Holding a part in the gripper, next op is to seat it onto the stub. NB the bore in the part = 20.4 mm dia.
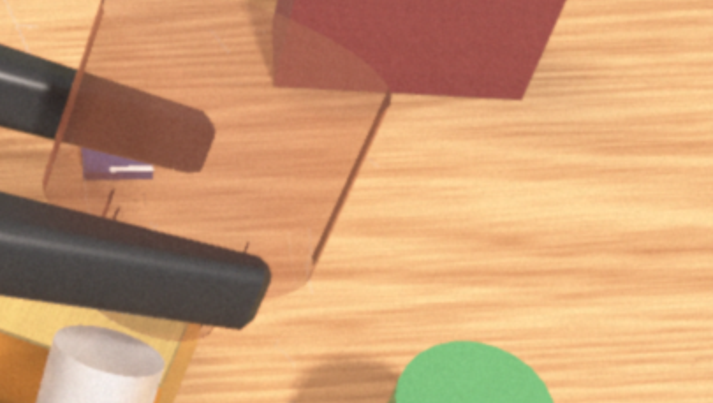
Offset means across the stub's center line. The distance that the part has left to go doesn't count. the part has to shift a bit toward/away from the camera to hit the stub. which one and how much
toward, 3 mm
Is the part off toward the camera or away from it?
away
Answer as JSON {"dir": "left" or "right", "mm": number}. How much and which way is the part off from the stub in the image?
{"dir": "right", "mm": 4}
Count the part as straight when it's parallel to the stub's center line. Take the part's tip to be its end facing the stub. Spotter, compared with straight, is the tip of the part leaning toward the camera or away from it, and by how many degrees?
Away from the camera, 7°
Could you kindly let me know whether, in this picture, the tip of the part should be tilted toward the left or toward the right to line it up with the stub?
The tip should be tilted toward the right.
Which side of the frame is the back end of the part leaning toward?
Right
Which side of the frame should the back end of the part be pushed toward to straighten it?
Left
